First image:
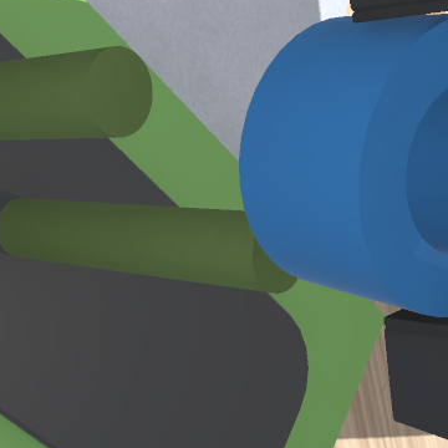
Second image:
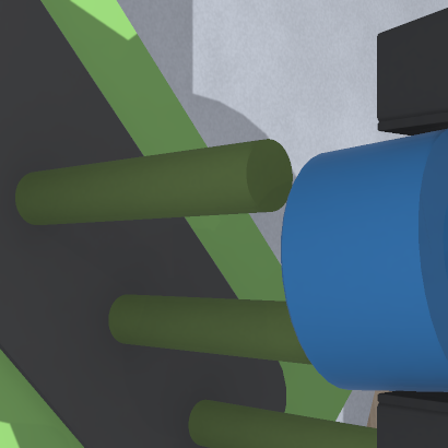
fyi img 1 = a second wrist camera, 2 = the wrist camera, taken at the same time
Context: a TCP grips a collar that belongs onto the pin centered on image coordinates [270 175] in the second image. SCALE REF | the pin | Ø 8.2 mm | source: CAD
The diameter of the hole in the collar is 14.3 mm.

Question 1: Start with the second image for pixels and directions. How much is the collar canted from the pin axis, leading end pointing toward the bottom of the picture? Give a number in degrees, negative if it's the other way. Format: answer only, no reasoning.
+4.8
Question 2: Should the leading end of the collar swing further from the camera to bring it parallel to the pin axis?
yes
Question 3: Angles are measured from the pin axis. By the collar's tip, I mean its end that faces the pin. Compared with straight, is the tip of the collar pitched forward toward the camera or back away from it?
The tip is pitched forward toward the camera.
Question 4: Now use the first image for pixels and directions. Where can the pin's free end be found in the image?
[279, 253]
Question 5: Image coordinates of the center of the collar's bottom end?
[338, 151]
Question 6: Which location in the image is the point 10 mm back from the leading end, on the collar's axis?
[436, 163]
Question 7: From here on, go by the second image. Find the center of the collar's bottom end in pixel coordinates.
[341, 270]
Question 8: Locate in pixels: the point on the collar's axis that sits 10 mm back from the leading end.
[443, 261]
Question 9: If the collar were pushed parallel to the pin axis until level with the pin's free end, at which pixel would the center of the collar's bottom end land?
[273, 269]
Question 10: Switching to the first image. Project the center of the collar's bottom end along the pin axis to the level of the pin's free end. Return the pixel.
[263, 151]
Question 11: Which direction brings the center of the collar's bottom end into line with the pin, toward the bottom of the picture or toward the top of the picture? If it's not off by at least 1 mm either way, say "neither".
down
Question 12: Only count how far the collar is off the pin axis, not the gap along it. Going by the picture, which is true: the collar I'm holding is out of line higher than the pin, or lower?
higher
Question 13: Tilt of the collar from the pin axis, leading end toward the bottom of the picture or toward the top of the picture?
up
